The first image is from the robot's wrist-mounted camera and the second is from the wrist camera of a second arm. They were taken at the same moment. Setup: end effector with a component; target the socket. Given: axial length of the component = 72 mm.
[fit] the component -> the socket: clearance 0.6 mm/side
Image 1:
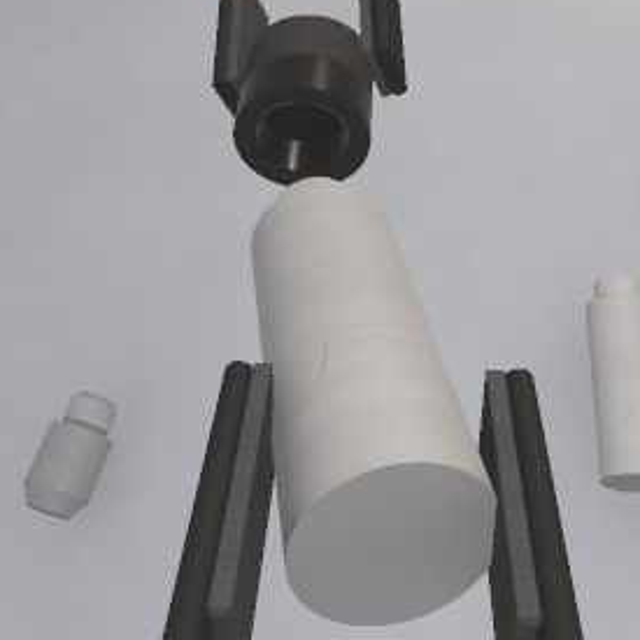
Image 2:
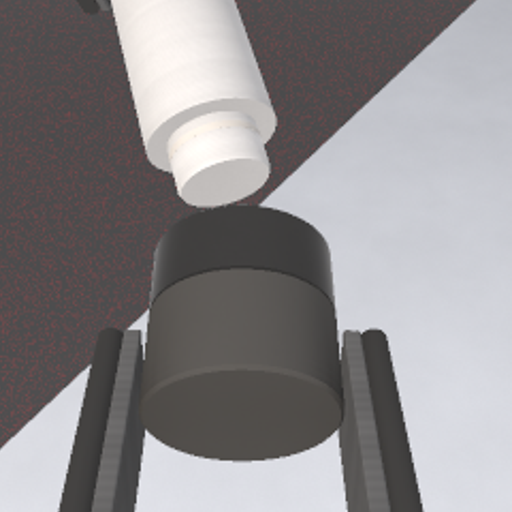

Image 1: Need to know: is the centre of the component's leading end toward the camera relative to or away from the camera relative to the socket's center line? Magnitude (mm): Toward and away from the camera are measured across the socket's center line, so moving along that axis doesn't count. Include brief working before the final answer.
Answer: Image 1: tip at (314, 215), socket at (301, 141)
Image 2: tip at (225, 183), socket at (242, 258)
Let g be the gap along the axis, d the offset away from image 1's camera, and s the offset to the right in image 1
s ≈ 4.2 mm
In image 1 it looks 13.7 mm out along the axis: 0.68 g + 0.74 d - 0.01 s = 13.7
In image 2 it looks 13.1 mm out along the axis: 0.82 g - 0.53 d - 0.22 s = 13.1
Solving: g = 18.3 mm, d = 1.8 mm
Final answer: Away, 1.8 mm
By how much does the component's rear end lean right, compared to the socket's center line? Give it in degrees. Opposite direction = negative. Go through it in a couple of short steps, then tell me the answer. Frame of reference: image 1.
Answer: Tip at (314, 215)
50 mm back along its center line: (361, 405)
If it were straight, that would be at (288, 474)
The difference has a component of 62.0 px right
At about 7.13 px/mm, that's 62.0 / 7.13 = 8.7 mm
Its rear end leans asin(8.7 / 50) = 10° that way, so its tip points left
Final answer: 10
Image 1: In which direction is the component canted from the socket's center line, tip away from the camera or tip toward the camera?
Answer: Away
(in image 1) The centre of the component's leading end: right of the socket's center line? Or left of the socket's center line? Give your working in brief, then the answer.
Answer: Tip at (314, 215), socket at (301, 141)
Gap along the axis ≈ 18.2 mm
Pushed straight in, it lands at (321, 150)
Its miss has a component of 20.6 px right
Scale that way ≈ 4.89 px/mm
Offset = 20.6 / 4.89 = 4.2 mm
Final answer: Right
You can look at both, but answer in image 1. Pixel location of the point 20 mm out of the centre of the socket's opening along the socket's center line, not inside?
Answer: (292, 213)
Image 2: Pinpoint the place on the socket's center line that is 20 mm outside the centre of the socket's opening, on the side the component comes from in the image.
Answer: (243, 164)
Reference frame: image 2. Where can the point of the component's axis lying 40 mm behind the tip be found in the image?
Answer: (177, 18)
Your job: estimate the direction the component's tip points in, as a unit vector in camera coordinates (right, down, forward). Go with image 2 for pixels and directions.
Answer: [0.27, 0.77, -0.58]
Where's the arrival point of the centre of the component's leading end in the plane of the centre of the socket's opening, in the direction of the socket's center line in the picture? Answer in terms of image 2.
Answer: (223, 270)
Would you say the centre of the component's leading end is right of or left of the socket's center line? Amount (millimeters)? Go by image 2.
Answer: Left, 3.1 mm
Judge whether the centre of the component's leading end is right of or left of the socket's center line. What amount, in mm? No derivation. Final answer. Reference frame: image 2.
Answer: Left, 3.1 mm
